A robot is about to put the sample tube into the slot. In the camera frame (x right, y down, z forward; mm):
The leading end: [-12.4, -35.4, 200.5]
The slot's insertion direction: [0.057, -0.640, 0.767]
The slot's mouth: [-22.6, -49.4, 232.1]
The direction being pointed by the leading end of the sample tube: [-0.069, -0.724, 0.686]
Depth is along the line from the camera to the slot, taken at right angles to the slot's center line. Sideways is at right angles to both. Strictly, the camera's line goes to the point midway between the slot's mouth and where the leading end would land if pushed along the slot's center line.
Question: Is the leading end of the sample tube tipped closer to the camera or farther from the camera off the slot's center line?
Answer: Closer
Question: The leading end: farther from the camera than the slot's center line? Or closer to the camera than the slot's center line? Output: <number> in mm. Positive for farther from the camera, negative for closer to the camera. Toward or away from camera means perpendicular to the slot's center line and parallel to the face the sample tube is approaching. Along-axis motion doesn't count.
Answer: -12.3
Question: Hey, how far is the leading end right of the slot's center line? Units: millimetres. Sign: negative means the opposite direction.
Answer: 9.3
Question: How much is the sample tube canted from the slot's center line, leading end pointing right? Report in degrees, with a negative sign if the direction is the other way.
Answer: -9
